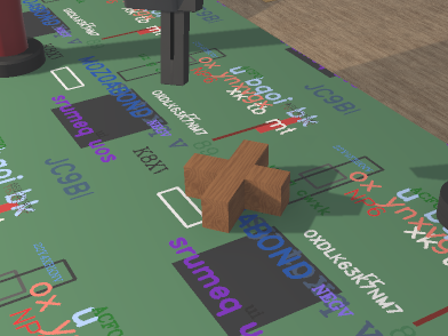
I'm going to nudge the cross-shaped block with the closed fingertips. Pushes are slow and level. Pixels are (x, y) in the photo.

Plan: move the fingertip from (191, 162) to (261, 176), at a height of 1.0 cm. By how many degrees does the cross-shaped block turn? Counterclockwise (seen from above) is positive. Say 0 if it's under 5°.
-33
